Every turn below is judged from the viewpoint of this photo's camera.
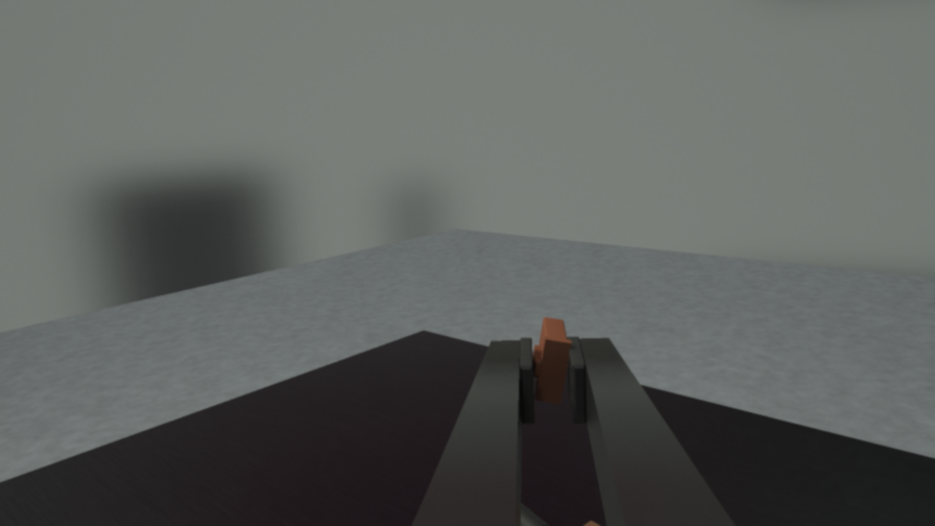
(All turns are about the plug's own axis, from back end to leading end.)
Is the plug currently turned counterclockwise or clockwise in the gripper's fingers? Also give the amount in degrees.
clockwise, 11°
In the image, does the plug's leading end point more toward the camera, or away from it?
away
